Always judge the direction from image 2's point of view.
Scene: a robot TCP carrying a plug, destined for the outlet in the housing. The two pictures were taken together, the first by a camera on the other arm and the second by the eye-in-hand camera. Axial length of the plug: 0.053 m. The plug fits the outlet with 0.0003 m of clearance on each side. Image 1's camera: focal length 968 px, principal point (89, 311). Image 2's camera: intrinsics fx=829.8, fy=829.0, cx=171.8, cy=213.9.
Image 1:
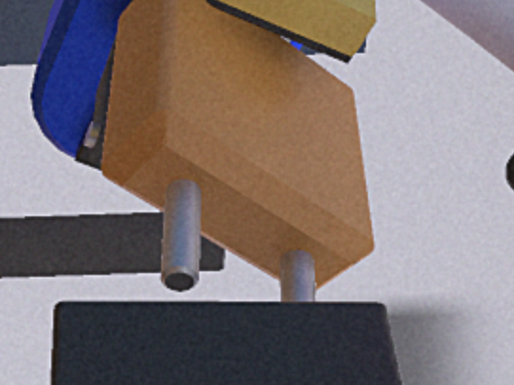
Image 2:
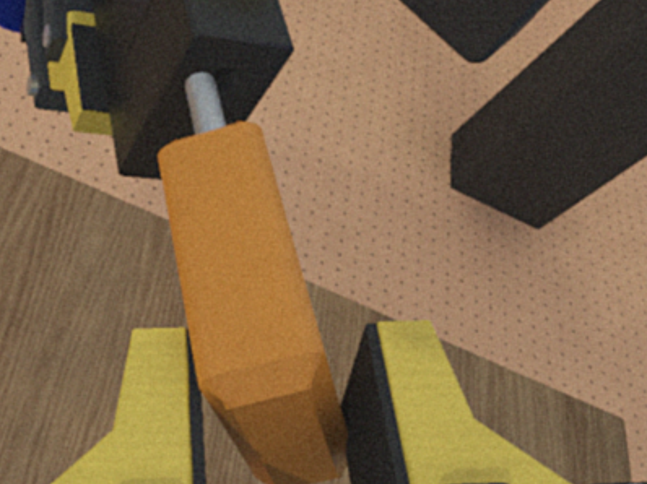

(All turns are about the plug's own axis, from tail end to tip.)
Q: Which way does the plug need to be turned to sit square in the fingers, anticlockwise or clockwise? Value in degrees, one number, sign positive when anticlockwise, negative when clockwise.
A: -14.4
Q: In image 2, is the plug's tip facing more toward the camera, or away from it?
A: away
